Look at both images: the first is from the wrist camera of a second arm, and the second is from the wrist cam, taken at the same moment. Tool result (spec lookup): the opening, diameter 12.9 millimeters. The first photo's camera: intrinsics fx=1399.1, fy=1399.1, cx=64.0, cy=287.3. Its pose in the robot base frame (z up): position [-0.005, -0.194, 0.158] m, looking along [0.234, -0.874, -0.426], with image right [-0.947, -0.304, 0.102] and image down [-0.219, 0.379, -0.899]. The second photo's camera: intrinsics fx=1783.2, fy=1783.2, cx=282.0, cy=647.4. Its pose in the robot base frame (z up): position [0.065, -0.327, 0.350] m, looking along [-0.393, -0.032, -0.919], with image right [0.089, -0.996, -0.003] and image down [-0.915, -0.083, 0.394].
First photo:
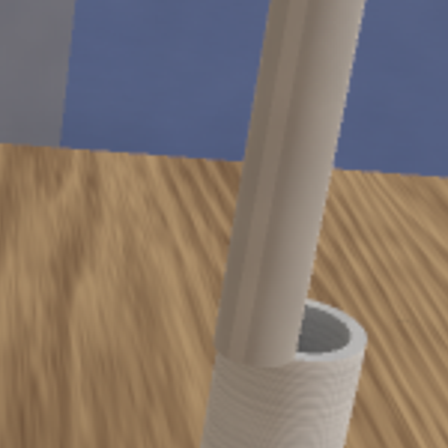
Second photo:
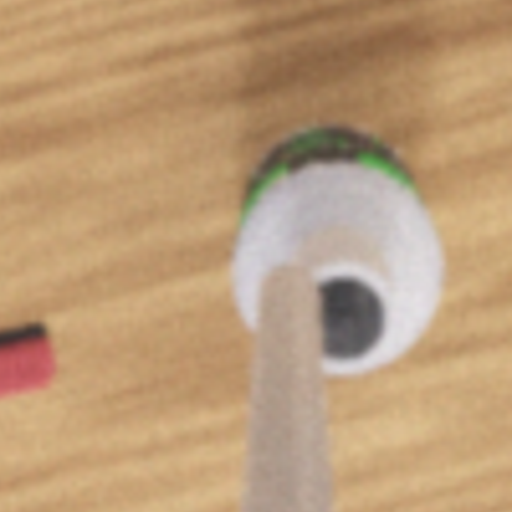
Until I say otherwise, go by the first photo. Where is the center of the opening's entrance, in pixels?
[294, 326]
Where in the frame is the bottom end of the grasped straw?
[254, 347]
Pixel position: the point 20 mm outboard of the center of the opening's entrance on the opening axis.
[326, 161]
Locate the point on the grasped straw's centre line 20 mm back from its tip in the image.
[285, 176]
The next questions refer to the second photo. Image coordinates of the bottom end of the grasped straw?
[288, 293]
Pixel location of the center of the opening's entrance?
[343, 319]
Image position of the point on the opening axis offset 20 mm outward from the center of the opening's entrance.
[347, 352]
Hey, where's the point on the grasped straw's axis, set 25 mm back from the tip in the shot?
[288, 333]
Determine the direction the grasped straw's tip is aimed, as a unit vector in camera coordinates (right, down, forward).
[0.00, -0.39, 0.92]
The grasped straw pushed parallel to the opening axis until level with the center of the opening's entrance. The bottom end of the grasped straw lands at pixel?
[288, 293]
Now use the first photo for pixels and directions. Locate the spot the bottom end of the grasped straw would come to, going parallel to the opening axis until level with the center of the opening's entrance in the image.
[253, 351]
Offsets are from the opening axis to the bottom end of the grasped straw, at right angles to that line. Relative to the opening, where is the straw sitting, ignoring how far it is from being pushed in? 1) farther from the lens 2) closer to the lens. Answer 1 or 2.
2
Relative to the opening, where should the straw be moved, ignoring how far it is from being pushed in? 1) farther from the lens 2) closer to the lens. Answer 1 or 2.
1
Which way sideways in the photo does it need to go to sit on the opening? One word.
right
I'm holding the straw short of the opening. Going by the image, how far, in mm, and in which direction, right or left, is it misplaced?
3.9 mm, left
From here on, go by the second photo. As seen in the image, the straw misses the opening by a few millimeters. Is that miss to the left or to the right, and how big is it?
To the left, 8.2 mm
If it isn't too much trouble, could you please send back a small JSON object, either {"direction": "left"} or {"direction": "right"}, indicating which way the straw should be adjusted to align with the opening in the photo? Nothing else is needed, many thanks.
{"direction": "right"}
